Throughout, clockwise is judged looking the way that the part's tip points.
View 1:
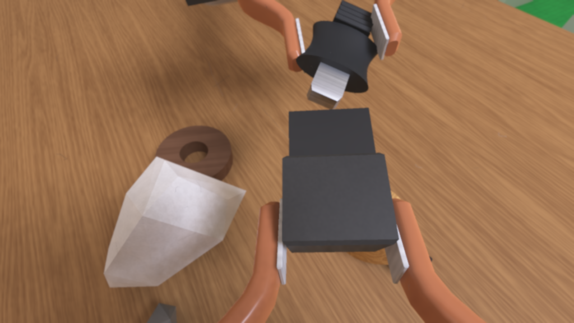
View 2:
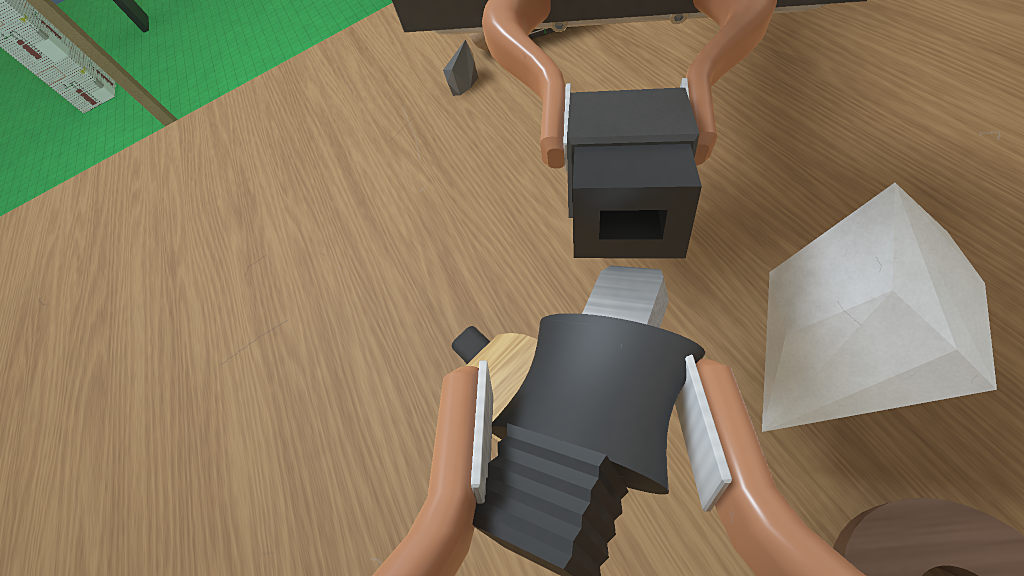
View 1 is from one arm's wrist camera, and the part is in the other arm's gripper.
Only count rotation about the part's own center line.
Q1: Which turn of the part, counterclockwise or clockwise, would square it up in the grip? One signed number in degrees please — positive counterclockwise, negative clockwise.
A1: -21

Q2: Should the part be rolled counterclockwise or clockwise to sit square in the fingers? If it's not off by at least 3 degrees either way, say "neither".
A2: Clockwise
